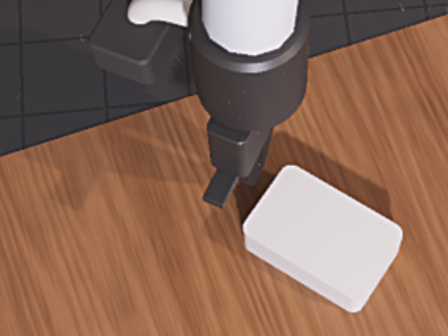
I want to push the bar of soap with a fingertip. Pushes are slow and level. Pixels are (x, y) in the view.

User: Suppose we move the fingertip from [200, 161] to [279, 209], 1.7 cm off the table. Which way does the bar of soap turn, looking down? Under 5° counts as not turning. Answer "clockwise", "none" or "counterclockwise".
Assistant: none

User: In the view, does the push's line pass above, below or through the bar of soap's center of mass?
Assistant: Through it

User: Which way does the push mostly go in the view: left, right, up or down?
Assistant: right
